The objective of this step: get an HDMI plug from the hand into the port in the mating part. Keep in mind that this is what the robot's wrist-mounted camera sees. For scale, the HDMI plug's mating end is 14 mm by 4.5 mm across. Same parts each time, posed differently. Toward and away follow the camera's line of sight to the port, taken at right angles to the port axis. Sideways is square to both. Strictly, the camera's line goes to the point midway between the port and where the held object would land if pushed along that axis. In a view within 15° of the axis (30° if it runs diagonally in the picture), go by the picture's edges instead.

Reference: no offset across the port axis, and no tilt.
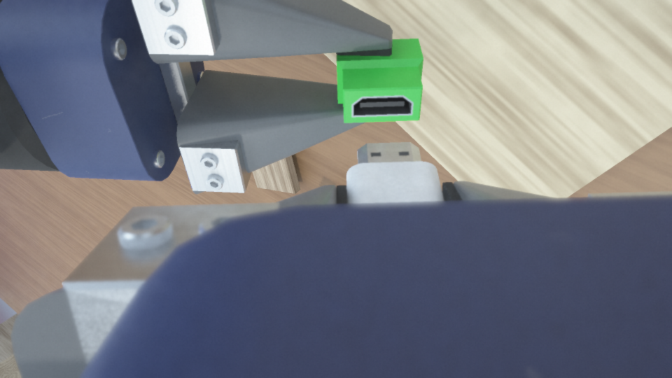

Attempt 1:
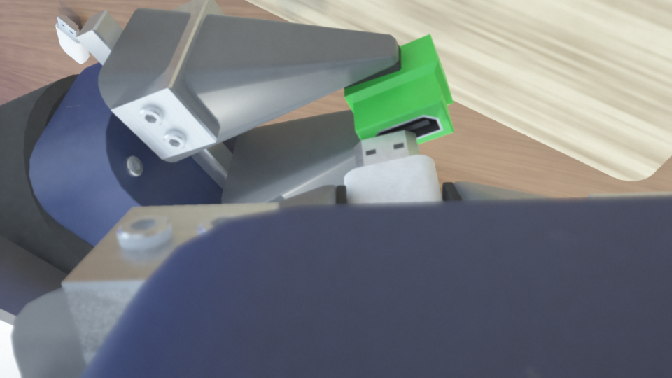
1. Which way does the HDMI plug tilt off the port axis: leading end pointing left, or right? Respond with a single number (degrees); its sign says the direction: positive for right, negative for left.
0

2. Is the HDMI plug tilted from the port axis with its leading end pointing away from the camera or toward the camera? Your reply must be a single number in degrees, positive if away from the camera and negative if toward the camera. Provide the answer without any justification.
-6

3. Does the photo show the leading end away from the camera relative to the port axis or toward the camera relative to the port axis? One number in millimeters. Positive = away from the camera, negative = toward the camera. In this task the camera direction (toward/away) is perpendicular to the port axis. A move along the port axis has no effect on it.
+1

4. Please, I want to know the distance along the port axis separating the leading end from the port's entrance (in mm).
0 mm

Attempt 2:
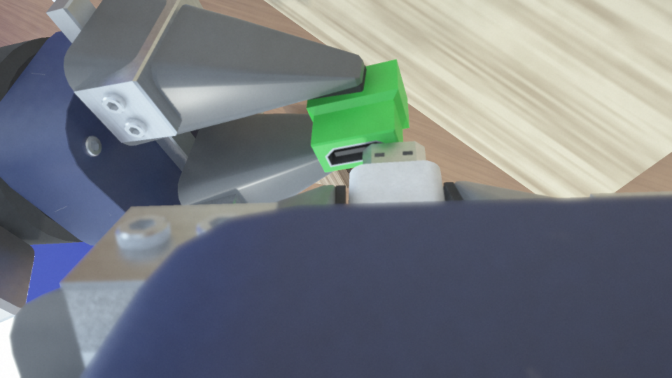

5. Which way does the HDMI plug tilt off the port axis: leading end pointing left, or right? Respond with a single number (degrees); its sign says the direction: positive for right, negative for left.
0

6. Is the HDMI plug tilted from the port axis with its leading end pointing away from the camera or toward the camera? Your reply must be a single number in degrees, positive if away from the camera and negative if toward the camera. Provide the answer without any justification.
+8

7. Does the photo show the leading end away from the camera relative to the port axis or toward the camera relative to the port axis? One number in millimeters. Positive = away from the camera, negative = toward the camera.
-2

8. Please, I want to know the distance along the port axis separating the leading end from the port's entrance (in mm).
0 mm

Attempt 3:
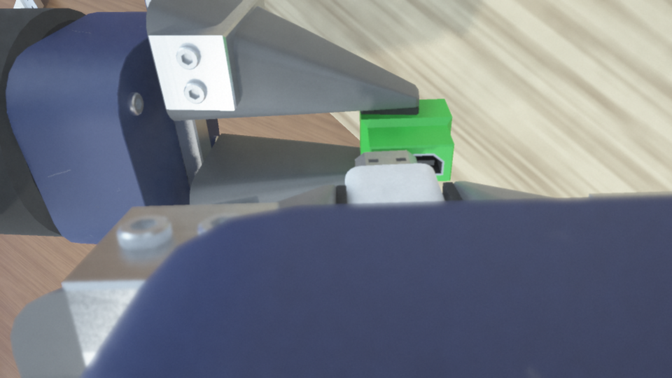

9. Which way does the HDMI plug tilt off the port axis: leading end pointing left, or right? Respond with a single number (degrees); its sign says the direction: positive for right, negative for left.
-2

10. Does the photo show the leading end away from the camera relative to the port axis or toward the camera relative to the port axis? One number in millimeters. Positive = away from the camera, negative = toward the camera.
-4

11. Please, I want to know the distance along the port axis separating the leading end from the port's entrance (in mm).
2 mm

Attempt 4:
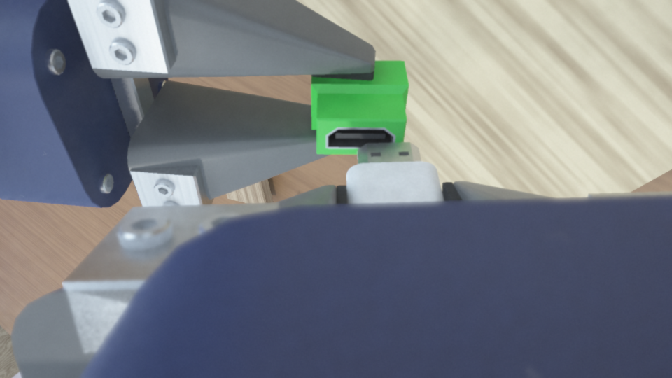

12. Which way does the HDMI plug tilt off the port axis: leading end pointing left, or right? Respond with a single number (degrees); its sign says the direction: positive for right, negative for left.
0

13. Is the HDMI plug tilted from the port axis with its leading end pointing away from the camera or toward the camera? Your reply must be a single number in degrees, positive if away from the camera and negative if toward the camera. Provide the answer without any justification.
+1

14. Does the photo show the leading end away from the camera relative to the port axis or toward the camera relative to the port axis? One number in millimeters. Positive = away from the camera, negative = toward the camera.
+4

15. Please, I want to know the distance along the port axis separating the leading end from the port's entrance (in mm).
0 mm

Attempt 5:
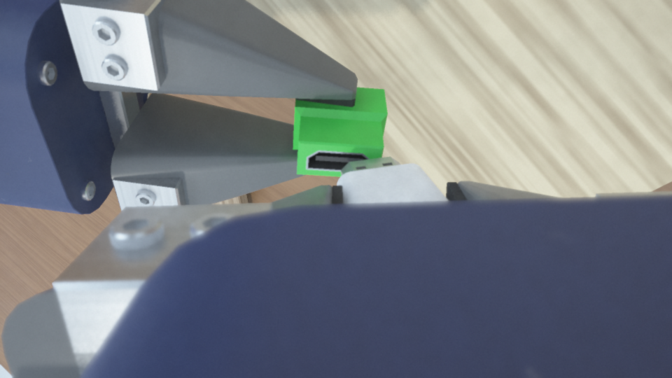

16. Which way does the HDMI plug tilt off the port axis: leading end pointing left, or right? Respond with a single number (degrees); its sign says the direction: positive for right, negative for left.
-11

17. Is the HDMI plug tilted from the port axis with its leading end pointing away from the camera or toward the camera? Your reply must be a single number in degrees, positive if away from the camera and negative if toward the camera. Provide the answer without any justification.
+16

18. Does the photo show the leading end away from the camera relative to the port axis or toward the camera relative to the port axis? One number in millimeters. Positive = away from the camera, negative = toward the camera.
+1

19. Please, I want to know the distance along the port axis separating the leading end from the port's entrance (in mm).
2 mm

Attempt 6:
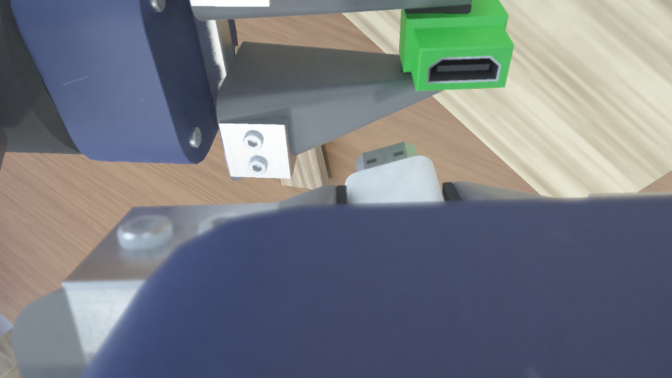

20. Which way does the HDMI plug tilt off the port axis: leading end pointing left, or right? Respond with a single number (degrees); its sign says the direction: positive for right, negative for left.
-2

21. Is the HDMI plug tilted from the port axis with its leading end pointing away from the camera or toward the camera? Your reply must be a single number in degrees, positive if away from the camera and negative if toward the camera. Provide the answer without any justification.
+3

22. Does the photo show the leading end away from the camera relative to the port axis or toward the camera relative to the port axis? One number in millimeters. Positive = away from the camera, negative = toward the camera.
+12

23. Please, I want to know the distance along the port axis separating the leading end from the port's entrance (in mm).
6 mm

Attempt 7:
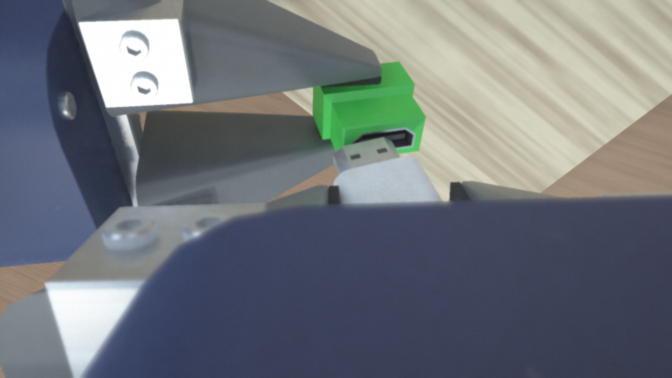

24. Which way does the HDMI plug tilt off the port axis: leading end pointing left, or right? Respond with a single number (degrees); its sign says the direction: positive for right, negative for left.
0

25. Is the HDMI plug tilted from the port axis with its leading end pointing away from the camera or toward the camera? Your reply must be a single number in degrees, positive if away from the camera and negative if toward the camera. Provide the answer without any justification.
-3

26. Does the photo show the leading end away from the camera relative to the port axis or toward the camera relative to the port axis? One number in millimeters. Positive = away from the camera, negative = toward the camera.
-2

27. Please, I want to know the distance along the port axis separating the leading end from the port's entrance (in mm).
1 mm
